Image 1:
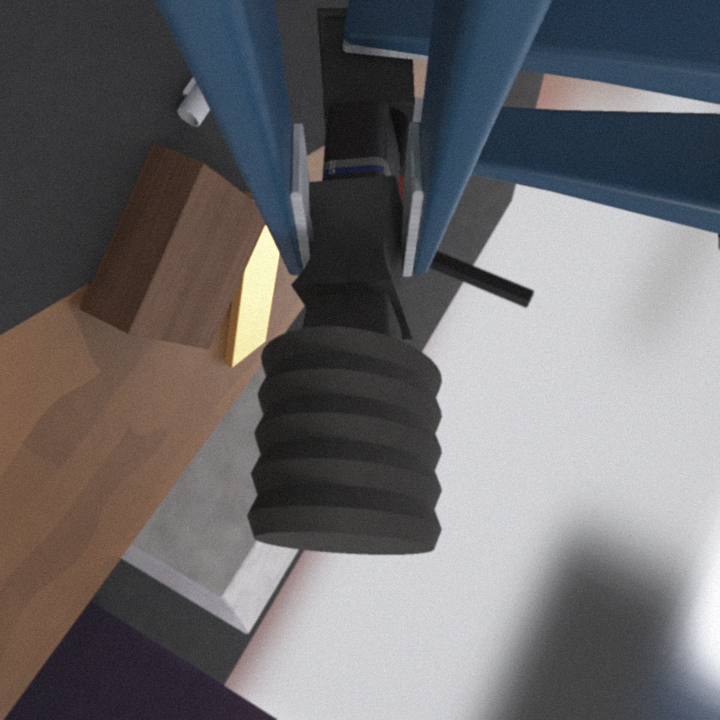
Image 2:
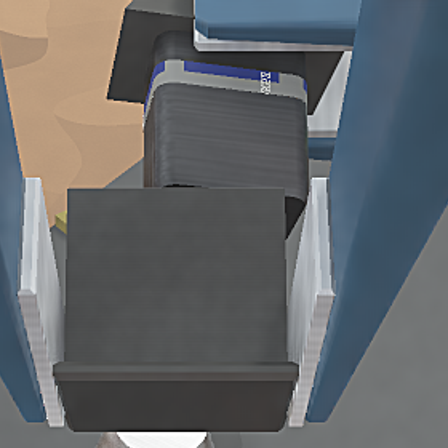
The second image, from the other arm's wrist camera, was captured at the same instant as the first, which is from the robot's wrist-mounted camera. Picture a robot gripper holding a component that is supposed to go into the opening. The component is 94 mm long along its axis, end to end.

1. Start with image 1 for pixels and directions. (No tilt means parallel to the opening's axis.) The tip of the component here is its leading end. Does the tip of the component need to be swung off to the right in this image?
No.
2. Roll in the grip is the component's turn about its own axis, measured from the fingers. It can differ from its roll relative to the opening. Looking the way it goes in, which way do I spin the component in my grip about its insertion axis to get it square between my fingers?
Clockwise
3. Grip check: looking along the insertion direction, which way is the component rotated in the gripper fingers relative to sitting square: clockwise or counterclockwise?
Counterclockwise
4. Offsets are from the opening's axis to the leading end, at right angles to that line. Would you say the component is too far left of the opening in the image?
Yes
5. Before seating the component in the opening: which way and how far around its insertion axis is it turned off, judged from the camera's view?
counterclockwise 11°
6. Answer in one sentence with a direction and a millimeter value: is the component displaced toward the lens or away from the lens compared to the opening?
It is displaced 6.9 mm toward the lens.
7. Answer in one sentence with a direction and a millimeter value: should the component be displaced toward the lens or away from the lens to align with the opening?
It should be displaced 6.9 mm away from the lens.
